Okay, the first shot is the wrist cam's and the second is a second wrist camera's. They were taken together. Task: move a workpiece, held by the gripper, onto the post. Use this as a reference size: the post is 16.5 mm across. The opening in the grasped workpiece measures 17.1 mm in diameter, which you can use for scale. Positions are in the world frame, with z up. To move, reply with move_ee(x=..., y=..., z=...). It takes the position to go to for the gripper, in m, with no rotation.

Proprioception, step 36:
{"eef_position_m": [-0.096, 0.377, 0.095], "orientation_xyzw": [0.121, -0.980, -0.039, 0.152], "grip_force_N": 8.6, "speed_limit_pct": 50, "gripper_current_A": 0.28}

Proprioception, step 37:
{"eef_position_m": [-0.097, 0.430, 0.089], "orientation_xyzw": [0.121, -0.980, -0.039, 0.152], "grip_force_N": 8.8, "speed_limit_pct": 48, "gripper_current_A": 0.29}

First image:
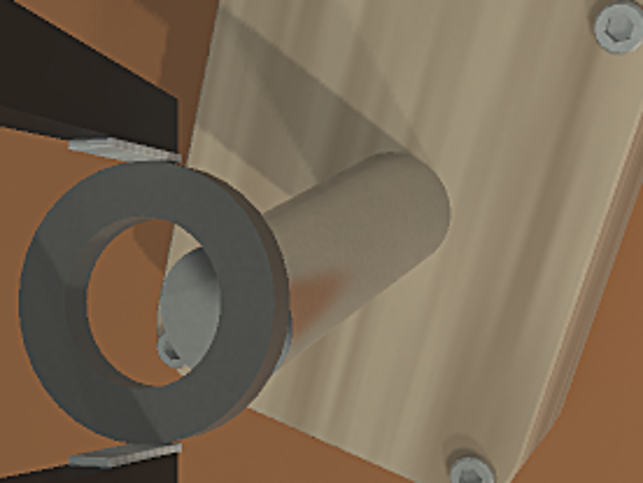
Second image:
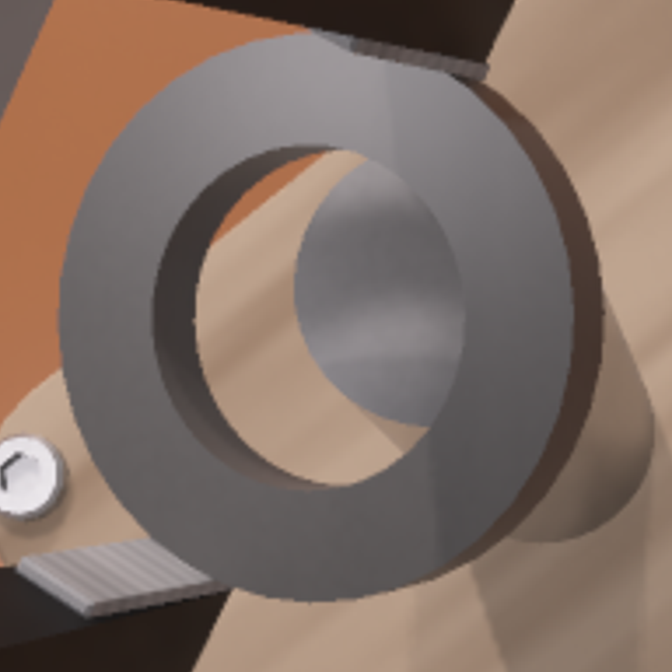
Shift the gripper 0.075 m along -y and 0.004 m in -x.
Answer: move_ee(x=-0.101, y=0.355, z=0.089)
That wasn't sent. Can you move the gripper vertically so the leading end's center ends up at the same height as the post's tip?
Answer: move_ee(x=-0.097, y=0.430, z=0.076)
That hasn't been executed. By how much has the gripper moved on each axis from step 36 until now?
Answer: [-0.001, 0.053, -0.006]
